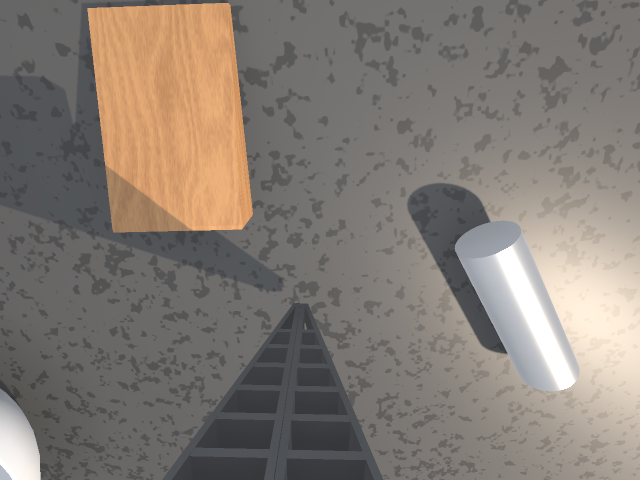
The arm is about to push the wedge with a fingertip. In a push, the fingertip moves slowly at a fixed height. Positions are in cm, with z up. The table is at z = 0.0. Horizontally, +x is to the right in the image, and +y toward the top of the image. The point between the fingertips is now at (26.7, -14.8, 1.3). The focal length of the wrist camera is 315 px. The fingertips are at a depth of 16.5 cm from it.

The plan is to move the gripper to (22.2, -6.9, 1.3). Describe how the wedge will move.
It slides, and turns counterclockwise by about 5° (seen from above).

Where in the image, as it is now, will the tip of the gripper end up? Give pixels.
(193, 156)

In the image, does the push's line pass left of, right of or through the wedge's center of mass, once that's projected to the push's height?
Right of it

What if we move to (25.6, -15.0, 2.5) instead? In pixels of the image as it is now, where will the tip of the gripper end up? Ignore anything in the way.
(277, 327)
